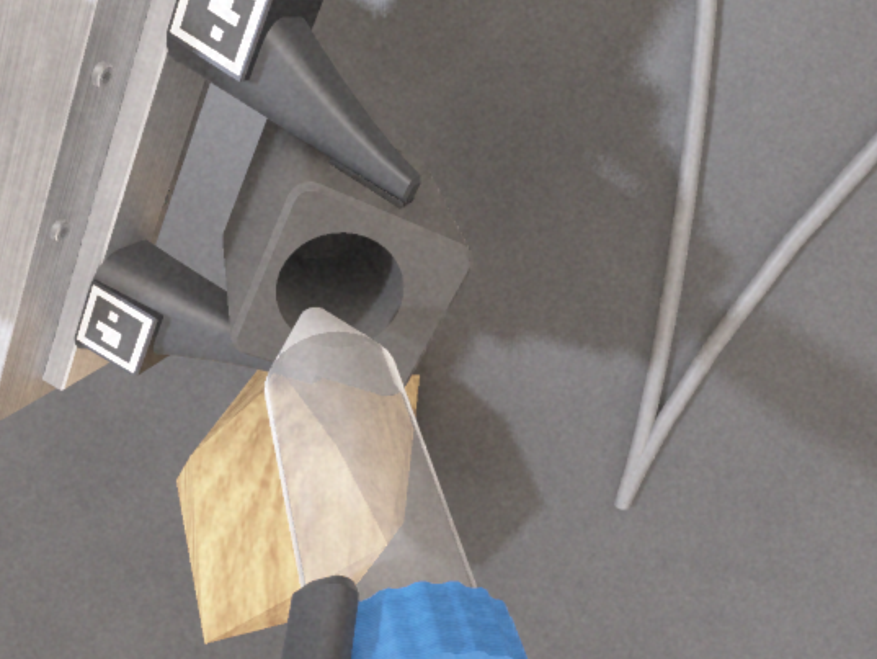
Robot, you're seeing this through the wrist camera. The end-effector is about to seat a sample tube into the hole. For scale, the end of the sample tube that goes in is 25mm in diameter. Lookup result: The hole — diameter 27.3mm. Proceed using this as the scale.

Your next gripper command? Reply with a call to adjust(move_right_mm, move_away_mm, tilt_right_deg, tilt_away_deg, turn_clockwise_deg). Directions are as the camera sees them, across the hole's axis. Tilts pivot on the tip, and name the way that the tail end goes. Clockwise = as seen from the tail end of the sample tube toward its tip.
adjust(6.7, 0.8, -2, -3, 0)

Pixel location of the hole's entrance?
(341, 292)

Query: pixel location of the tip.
(314, 320)

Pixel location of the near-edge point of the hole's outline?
(327, 234)

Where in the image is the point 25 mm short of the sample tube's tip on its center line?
(335, 396)

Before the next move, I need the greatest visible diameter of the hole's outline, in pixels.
128 px

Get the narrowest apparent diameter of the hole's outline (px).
114 px

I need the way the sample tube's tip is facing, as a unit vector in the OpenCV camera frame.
[-0.28, -0.69, 0.66]

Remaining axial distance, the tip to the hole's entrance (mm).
9.9 mm
